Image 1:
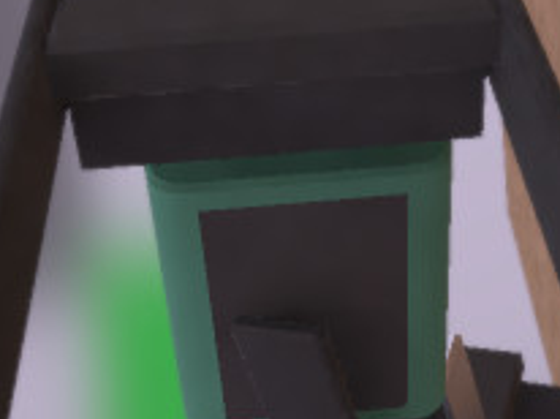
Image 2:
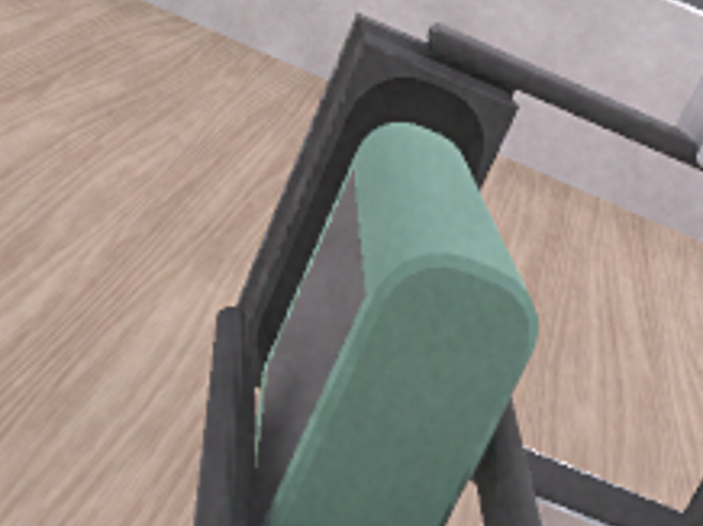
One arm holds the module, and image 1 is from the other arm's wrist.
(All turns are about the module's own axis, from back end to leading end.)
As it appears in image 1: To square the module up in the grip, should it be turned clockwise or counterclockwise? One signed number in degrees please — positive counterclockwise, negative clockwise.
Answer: -26
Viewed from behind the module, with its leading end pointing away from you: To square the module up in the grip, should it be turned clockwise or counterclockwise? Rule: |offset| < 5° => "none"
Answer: counterclockwise
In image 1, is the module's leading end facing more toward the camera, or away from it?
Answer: toward
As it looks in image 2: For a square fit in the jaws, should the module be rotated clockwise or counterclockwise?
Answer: counterclockwise
